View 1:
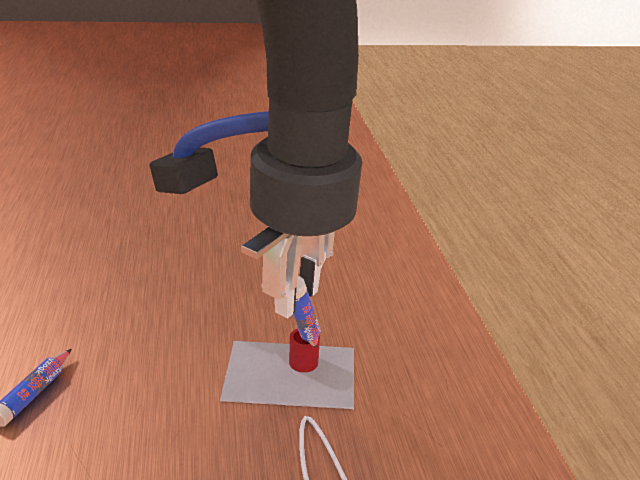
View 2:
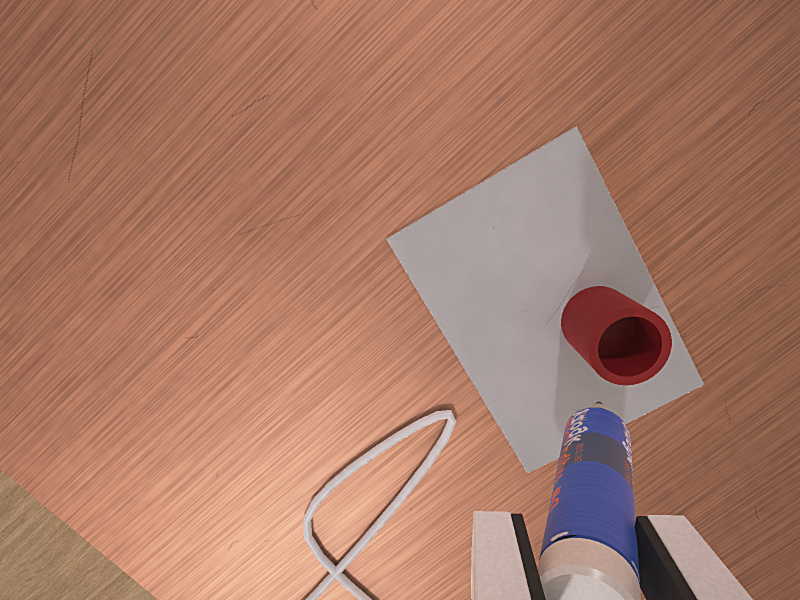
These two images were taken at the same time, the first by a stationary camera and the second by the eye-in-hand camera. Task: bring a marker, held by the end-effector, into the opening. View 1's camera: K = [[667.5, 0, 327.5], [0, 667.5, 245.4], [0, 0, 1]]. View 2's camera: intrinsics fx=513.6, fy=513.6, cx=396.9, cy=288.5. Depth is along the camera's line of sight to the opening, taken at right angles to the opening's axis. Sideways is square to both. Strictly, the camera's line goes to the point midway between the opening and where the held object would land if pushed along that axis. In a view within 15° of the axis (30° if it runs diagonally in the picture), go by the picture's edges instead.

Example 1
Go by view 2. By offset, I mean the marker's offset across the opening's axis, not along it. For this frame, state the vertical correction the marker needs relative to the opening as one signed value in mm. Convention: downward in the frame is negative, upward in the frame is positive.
+21.1 mm
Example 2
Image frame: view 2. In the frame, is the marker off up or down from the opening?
down
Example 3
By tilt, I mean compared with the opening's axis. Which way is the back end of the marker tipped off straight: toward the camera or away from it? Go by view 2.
The back end is tipped toward the camera.
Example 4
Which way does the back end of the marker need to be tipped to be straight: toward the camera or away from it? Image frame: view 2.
The back end needs to be tipped away from the camera.
